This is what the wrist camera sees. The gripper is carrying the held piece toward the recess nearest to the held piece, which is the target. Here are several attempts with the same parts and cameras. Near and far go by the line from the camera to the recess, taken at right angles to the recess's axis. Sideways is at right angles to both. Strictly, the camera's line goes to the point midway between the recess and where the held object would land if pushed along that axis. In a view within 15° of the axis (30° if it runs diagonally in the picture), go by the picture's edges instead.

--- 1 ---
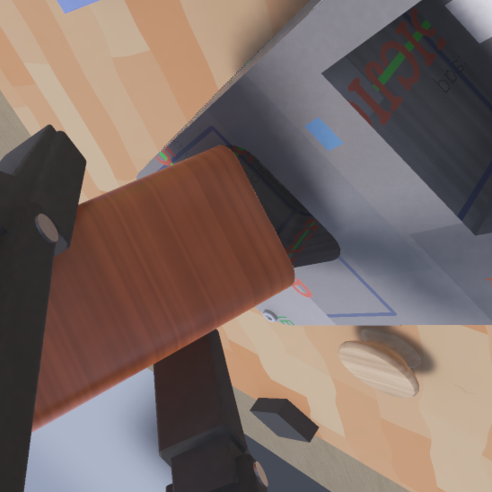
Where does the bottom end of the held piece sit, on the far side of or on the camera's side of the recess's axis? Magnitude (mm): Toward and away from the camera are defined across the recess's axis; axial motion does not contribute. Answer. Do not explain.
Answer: 4.8 mm to the camera's side

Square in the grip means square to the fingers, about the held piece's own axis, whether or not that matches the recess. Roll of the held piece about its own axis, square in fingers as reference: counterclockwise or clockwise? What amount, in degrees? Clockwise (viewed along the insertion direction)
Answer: 23° counterclockwise

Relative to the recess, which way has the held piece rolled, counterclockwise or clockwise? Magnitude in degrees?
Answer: 2° counterclockwise

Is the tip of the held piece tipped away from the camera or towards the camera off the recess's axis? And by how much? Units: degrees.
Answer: 5° away

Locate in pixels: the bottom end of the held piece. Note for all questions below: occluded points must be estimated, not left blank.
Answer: (227, 227)

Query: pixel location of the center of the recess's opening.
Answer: (249, 215)

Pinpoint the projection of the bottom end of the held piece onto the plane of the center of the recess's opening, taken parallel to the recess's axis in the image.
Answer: (248, 202)

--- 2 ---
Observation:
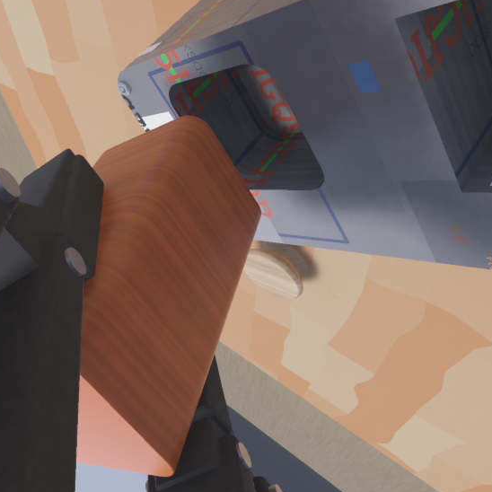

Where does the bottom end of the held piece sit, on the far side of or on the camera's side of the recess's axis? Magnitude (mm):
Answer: 6.8 mm to the far side

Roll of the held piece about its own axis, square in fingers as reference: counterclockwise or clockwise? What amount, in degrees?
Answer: 0°

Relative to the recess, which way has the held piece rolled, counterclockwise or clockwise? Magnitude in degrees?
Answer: 1° counterclockwise

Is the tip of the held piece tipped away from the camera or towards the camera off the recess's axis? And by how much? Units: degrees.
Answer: 21° away

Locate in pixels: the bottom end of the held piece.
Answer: (177, 186)

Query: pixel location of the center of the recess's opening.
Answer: (241, 135)

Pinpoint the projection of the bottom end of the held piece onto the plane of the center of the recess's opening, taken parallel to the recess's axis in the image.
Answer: (222, 138)

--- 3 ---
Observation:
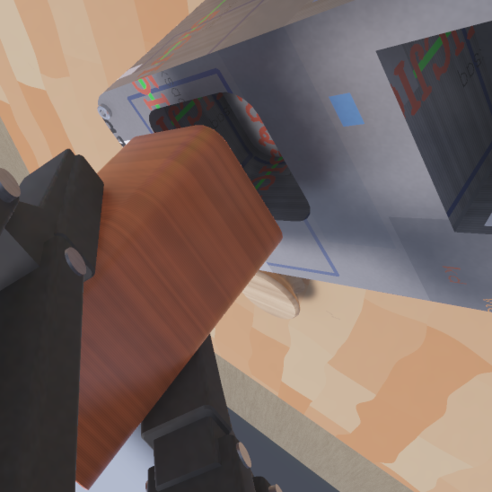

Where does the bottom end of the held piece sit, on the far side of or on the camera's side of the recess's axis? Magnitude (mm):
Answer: 0.0 mm

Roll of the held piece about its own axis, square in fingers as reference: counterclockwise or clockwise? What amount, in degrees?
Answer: 0°

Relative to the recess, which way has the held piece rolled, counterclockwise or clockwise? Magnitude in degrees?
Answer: 0°

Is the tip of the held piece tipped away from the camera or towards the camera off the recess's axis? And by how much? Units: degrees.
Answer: 0°

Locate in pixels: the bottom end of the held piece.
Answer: (202, 187)

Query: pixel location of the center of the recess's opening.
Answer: (223, 163)

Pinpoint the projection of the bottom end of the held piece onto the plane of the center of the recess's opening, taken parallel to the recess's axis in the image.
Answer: (223, 163)

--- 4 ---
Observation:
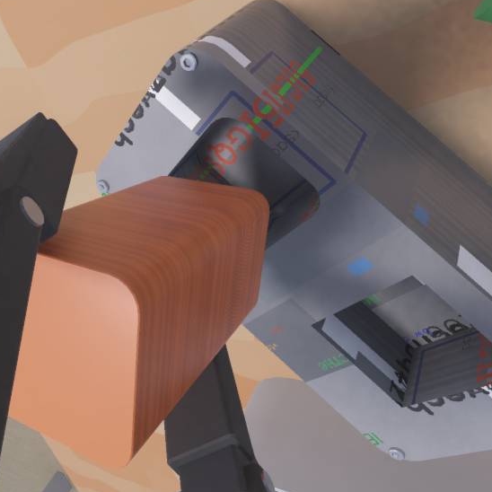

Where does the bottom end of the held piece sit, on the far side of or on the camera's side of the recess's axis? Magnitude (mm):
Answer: 5.4 mm to the far side

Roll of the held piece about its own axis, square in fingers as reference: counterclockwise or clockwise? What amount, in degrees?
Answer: 29° clockwise

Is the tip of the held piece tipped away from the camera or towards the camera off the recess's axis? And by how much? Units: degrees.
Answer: 18° away

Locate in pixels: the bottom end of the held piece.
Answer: (201, 243)

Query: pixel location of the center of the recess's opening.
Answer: (235, 193)

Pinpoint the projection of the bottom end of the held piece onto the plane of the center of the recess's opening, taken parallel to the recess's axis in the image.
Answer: (229, 206)

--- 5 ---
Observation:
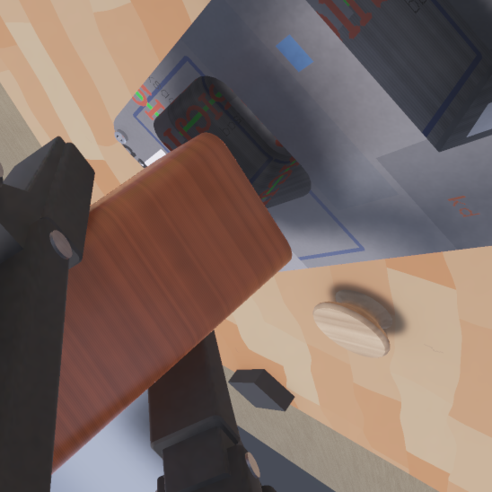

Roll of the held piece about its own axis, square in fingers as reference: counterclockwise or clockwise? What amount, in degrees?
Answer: 15° counterclockwise

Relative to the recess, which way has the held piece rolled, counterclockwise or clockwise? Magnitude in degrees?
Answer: 3° clockwise

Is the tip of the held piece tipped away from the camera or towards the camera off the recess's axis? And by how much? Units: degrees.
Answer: 2° away

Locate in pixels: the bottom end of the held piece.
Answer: (216, 207)

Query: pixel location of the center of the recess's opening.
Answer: (224, 154)

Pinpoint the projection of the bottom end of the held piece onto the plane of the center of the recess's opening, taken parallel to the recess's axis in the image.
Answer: (247, 170)

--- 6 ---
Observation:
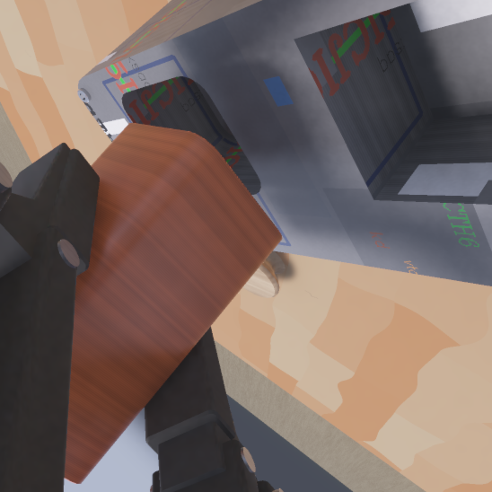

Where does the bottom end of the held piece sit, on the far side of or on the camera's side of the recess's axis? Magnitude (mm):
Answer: 18.9 mm to the camera's side

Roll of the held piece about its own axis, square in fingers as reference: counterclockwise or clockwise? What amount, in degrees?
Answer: 5° clockwise

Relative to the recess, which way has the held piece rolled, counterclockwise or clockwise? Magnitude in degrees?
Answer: 5° clockwise

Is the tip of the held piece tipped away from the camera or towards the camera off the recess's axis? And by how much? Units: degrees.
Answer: 12° towards

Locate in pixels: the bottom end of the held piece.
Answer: (201, 179)

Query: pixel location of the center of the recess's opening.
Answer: (186, 142)

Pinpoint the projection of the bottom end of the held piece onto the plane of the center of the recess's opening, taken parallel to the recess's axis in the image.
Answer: (239, 138)
